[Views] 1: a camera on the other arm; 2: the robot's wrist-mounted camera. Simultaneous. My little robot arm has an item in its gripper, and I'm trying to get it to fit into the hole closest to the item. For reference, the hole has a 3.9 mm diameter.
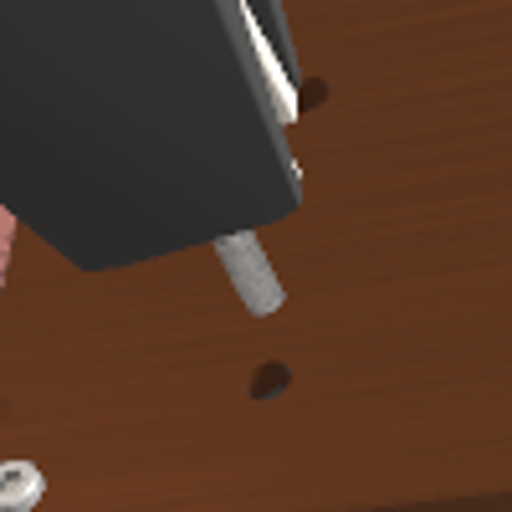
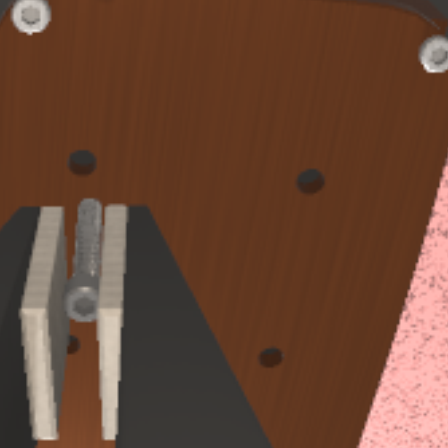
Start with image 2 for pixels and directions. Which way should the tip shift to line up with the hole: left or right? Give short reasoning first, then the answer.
Tip at [90, 207], hole at [82, 163]
Gap along the axis ≈ 7.3 mm
Pushed straight in, it lands at [92, 179]
Its miss has a component of 10.9 px right
Scale that way ≈ 7.64 px/mm
Offset = 10.9 / 7.64 = 1.4 mm
So: Left
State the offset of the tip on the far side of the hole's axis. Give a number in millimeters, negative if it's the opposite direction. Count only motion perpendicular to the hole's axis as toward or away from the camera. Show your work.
Image 2: tip at [90, 207], hole at [82, 163]
Image 1: tip at [265, 301], hole at [267, 380]
Let g be the gap along the axis, d the offset away from image 2's camera, and s the offset to the right in image 2
s ≈ 1.4 mm
In image 2 it looks 5.4 mm out along the axis: 0.47 g + 0.88 d - 0.01 s = 5.4
In image 1 it looks 5.3 mm out along the axis: 0.7 g - 0.32 d + 0.63 s = 5.3
Solving: g = 7.3 mm, d = 2.2 mm
So: 2.2
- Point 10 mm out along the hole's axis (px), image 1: [222, 296]
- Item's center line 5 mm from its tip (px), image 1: [243, 257]
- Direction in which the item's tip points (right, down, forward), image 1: [0.35, 0.54, 0.76]
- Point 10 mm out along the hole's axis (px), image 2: [79, 201]
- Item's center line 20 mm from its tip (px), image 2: [84, 303]
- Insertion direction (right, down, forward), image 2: [-0.03, -0.41, 0.91]
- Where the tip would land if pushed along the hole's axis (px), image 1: [297, 361]
